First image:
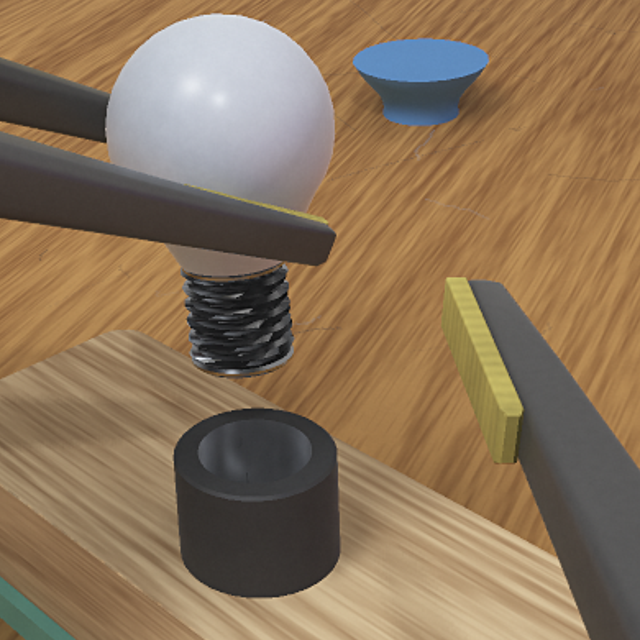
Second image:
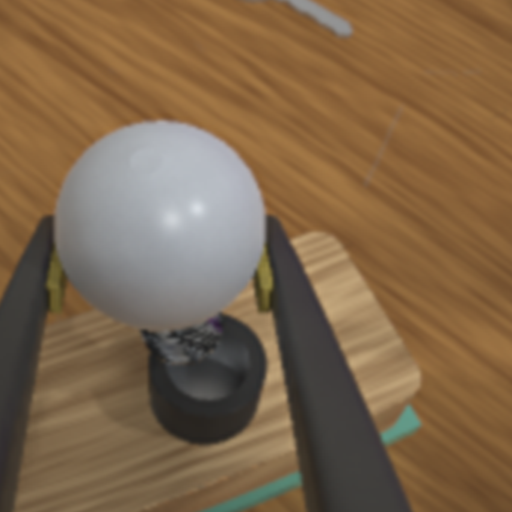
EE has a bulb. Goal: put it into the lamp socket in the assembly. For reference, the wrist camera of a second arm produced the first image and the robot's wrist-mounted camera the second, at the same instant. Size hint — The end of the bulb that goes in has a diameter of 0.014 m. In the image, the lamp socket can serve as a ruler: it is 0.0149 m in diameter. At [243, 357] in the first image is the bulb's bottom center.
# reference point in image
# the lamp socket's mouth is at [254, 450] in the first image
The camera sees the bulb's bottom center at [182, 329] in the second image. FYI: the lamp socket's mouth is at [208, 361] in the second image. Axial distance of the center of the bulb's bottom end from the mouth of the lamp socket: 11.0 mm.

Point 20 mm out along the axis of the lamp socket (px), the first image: [247, 314]
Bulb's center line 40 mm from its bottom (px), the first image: [212, 60]
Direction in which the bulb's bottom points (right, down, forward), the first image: [0.12, 0.97, 0.23]
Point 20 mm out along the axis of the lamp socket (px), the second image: [214, 307]
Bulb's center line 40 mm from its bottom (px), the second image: [151, 187]
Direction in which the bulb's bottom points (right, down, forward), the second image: [0.12, 0.66, 0.74]
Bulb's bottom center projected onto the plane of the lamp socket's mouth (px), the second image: [181, 358]
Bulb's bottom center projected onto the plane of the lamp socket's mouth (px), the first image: [247, 430]
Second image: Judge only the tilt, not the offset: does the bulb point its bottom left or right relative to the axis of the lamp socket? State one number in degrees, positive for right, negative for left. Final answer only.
7
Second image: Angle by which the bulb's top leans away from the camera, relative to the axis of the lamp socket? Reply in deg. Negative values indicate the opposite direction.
-1
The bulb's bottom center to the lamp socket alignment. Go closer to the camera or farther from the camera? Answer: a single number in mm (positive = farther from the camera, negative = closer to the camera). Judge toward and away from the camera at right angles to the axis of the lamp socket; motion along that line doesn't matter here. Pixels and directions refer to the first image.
-4.8
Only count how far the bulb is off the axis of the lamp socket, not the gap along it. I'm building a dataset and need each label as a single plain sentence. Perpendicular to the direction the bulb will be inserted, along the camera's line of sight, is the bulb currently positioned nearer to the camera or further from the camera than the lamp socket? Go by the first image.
It is positioned further from the camera.
